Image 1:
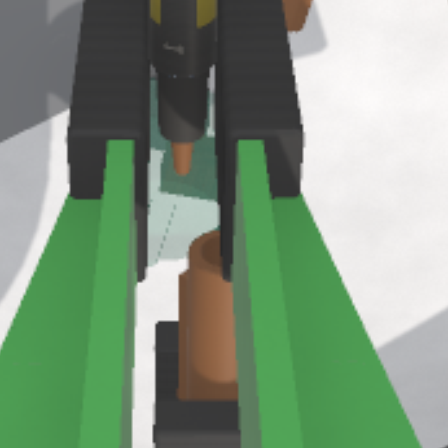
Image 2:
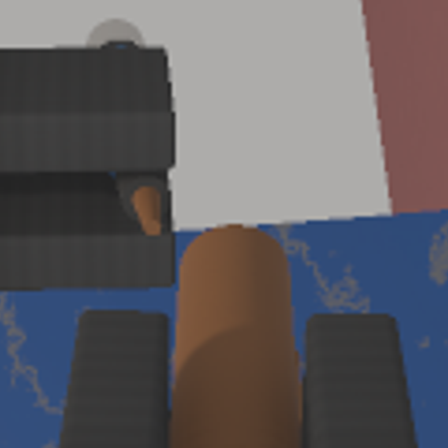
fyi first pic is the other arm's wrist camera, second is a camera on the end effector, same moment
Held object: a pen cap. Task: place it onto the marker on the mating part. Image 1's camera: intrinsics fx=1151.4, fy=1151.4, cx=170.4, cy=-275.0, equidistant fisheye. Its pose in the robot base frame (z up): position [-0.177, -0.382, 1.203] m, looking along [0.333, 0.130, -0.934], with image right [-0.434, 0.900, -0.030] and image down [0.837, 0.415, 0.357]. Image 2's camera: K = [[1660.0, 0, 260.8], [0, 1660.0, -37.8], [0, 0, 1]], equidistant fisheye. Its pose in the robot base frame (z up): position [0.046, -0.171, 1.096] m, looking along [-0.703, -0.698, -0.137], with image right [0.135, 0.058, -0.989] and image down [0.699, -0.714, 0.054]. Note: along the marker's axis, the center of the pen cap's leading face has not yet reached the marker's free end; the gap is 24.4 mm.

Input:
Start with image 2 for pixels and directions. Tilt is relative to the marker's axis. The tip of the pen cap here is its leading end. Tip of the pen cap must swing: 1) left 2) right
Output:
1
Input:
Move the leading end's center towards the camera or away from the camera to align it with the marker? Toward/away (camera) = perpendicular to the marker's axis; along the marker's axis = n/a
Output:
Away
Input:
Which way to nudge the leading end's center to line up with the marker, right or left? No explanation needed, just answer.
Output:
Left
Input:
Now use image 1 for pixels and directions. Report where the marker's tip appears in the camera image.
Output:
(182,170)
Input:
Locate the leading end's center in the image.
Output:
(226,251)
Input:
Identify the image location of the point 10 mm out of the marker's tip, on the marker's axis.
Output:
(181,218)
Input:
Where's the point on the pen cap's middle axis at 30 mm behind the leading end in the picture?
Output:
(221,380)
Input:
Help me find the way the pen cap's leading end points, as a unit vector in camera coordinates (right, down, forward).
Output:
[0.00, -0.97, -0.23]
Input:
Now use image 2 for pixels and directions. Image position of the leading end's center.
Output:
(234,271)
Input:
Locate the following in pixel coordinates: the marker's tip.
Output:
(152,228)
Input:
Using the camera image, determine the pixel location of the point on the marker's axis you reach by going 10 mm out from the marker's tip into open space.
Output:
(161,267)
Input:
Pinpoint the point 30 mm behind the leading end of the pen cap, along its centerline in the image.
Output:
(234,430)
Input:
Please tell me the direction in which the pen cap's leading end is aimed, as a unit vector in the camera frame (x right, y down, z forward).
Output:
[-0.01, -0.32, 0.95]
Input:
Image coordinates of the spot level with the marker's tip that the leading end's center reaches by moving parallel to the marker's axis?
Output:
(206,173)
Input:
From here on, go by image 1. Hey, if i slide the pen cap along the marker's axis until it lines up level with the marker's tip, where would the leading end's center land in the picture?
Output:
(231,139)
